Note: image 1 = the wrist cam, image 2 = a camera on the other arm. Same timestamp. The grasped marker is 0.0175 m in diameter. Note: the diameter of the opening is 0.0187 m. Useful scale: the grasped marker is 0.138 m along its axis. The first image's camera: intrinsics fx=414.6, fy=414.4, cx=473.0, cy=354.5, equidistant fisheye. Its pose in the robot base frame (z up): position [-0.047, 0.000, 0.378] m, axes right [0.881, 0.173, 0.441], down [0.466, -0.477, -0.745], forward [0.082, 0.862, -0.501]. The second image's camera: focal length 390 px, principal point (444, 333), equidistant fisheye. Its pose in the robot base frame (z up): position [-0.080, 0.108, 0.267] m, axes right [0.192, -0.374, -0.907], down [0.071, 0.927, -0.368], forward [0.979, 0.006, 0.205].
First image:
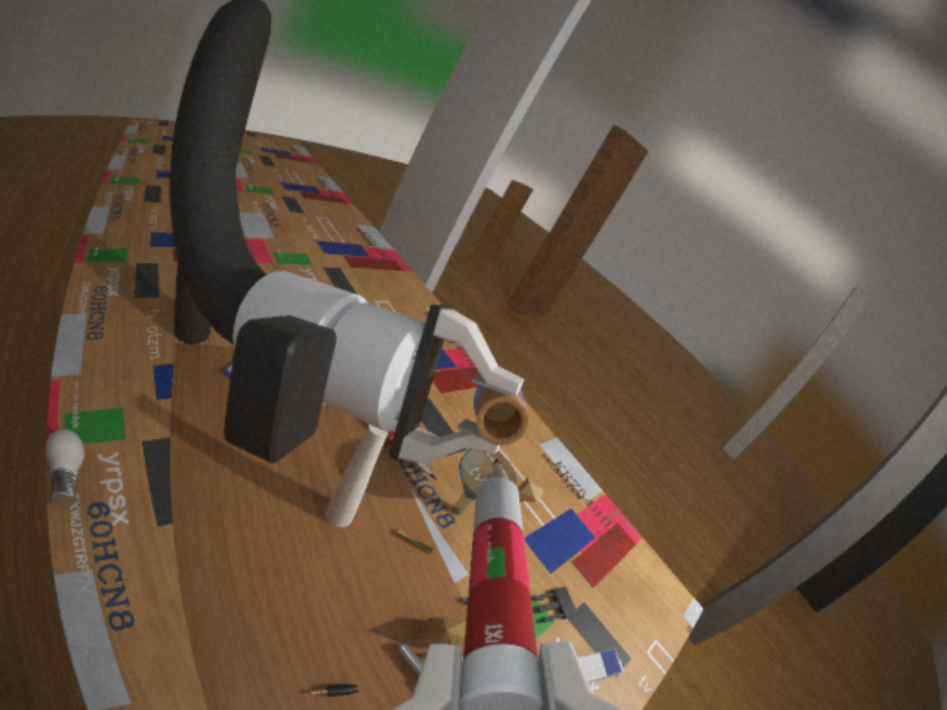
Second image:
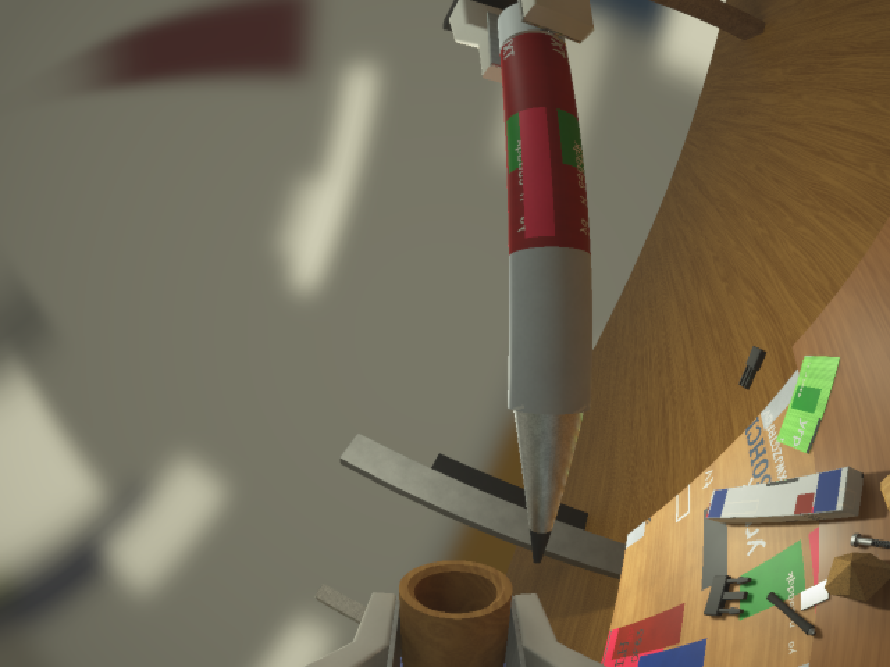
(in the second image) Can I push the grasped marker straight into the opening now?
Not yet. Swing the grasped marker's rear end 3 deg further from the camera, pivoting on its leading end. Move the grasped marker 18.1 mm to the left and 5.5 mm nearer to the camera. Then slide it straight in.
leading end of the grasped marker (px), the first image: (496, 460)
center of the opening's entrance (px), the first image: (502, 421)
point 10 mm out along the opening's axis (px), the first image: (504, 428)
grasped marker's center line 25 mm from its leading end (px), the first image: (496, 482)
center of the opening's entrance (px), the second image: (455, 586)
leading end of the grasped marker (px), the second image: (537, 561)
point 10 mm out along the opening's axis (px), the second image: (456, 549)
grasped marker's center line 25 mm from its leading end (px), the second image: (546, 462)
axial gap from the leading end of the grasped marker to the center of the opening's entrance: 4.4 mm
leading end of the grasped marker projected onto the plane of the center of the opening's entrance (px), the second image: (535, 577)
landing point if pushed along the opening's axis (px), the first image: (495, 456)
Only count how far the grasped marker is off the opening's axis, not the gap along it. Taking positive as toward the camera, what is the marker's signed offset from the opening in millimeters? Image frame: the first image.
-17.9 mm
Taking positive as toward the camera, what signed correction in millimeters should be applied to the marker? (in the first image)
+17.9 mm
